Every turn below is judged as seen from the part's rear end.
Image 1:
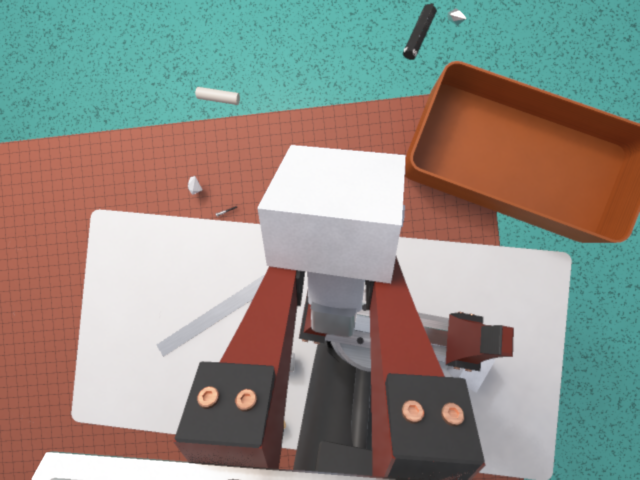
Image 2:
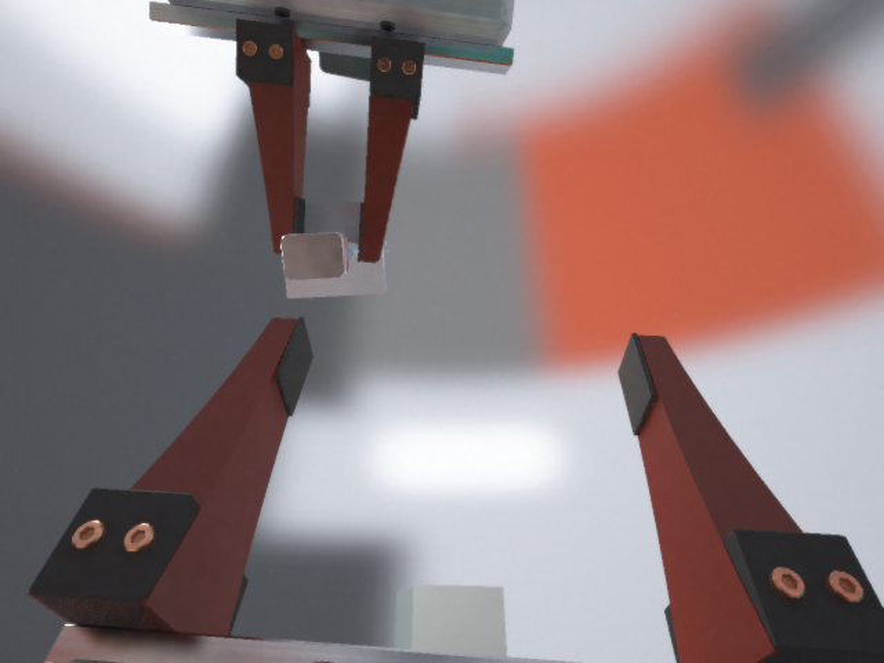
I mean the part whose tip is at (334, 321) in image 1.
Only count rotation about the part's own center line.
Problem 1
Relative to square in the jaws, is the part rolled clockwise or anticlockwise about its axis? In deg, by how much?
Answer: 8 deg clockwise
